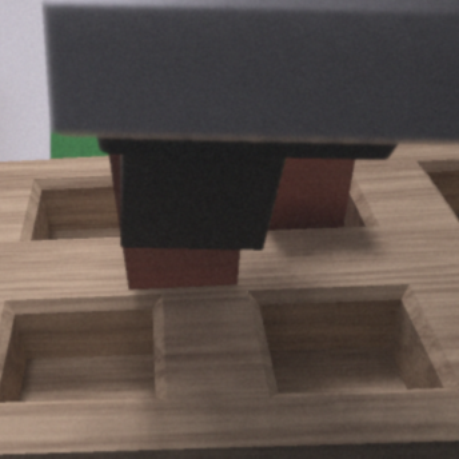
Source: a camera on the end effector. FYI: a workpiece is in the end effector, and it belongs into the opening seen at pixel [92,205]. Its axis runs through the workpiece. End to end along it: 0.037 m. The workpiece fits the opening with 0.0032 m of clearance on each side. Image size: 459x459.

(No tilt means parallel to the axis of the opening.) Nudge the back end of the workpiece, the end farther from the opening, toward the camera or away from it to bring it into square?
Away from it
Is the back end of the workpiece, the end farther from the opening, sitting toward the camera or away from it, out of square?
Toward the camera
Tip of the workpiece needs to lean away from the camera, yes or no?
No
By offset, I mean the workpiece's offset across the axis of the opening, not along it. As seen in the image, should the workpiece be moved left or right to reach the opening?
Left
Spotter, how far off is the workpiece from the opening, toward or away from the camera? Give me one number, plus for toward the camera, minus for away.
+24.9 mm
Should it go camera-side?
No.
